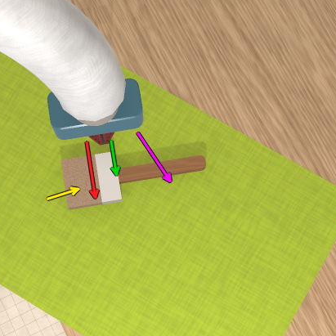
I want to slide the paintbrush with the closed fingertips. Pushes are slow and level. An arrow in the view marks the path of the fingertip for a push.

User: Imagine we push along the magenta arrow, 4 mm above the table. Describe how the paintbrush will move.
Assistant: It slides, and turns clockwise by about 15° (seen from above).
